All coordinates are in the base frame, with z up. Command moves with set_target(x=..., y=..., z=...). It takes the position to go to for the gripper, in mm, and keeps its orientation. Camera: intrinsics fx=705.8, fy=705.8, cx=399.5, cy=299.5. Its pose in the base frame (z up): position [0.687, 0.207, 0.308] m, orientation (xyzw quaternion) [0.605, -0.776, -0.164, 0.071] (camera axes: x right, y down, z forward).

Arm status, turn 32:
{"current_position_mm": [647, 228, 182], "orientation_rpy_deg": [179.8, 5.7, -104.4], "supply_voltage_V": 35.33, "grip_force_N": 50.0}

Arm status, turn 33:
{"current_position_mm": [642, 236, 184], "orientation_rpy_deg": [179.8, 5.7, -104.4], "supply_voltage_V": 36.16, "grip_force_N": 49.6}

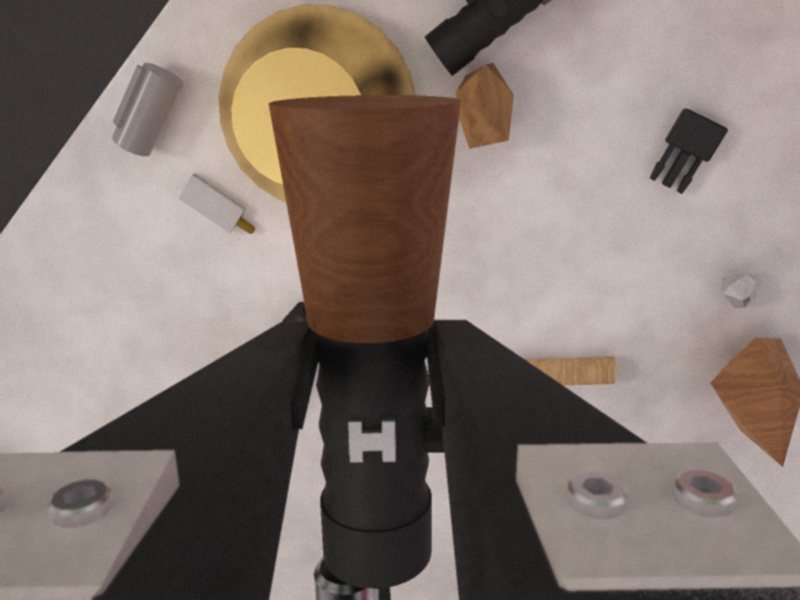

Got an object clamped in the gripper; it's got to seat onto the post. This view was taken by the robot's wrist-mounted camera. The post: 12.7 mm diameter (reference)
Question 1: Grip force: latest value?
49.6 N

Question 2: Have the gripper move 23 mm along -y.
set_target(x=642, y=213, z=184)

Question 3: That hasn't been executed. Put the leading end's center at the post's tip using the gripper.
set_target(x=641, y=243, z=185)

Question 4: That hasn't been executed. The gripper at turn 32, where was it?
[647, 228, 182]
